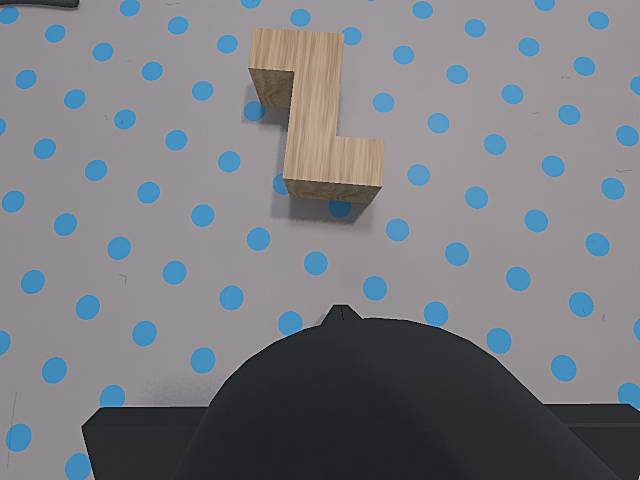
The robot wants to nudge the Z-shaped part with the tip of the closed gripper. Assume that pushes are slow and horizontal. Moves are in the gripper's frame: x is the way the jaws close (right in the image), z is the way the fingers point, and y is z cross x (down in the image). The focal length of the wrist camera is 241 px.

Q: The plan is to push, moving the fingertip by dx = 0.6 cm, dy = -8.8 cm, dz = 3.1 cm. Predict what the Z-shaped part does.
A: It slides, and turns counterclockwise by about 15° (seen from above).

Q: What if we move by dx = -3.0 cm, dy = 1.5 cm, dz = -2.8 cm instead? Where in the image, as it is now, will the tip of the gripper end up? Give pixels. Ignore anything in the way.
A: (276, 372)

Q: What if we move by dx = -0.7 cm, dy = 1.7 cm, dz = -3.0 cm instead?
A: (328, 379)
